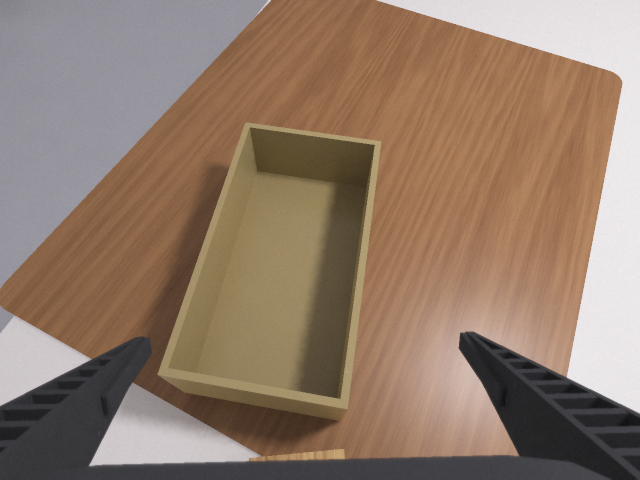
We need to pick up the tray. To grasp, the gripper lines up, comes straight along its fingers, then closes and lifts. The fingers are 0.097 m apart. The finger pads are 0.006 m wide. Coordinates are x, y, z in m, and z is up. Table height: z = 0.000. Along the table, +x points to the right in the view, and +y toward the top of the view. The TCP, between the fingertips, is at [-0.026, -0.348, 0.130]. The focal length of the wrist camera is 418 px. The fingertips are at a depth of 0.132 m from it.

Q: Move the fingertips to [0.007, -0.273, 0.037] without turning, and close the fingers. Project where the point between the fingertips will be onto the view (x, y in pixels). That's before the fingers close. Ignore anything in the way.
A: [365, 262]

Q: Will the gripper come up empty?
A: No.

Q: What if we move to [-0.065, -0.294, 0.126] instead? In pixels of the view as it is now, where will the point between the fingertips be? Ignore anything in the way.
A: [208, 206]

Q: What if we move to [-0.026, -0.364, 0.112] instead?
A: [306, 407]
